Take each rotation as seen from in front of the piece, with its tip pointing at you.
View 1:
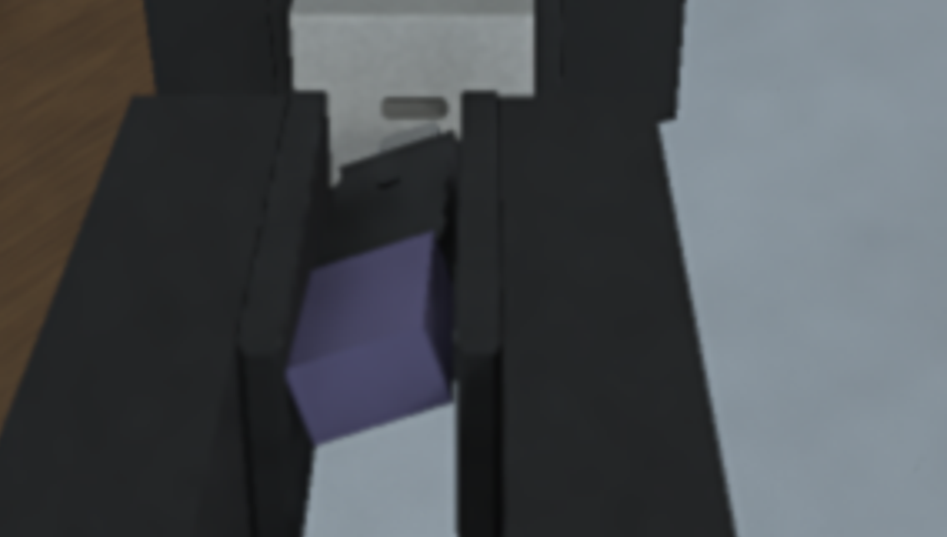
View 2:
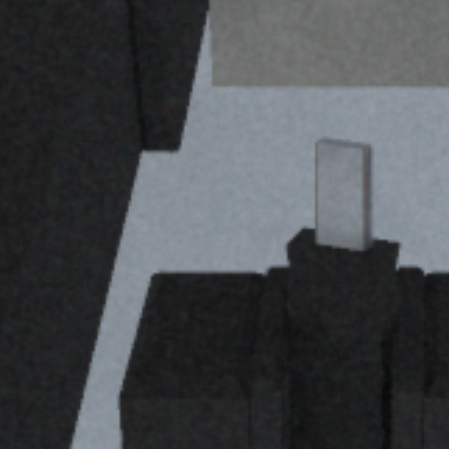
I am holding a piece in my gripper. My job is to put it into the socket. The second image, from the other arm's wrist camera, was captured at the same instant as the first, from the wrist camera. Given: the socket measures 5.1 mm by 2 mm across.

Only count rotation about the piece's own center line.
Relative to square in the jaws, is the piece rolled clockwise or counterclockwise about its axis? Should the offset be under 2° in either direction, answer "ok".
Clockwise
